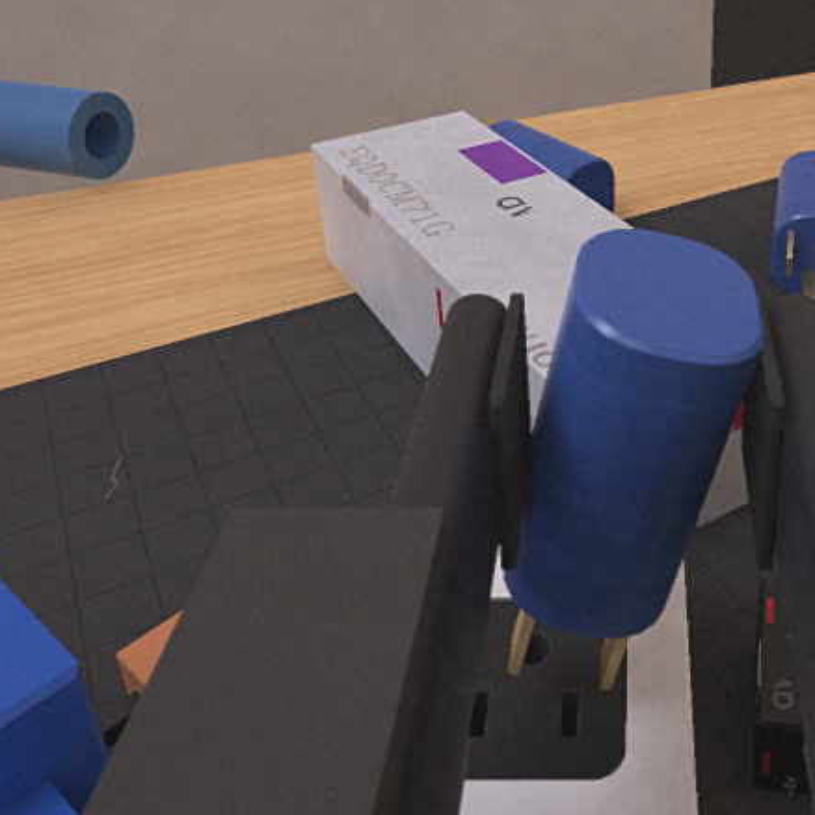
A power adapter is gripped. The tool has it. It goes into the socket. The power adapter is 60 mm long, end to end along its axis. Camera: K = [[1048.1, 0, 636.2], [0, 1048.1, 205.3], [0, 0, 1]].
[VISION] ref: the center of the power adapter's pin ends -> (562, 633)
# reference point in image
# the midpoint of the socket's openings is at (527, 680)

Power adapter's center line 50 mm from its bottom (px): (649, 356)
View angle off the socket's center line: 39.7°
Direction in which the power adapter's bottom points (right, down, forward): [-0.24, 0.86, 0.46]
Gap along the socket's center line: 6.5 mm
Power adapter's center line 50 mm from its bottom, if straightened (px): (549, 339)
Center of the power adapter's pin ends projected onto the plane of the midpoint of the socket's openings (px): (564, 665)
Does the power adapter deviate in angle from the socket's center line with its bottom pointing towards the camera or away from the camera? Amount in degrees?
Away, 3.4°
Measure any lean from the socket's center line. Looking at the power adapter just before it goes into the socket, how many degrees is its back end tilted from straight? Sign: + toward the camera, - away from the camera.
+3.4°
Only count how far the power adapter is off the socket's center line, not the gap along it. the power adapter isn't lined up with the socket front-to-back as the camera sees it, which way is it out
back, away from the camera
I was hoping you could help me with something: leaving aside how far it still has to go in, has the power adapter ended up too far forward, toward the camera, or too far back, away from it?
back
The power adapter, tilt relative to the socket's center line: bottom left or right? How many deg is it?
Left, 13.7°
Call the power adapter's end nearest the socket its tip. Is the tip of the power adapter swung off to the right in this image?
No.
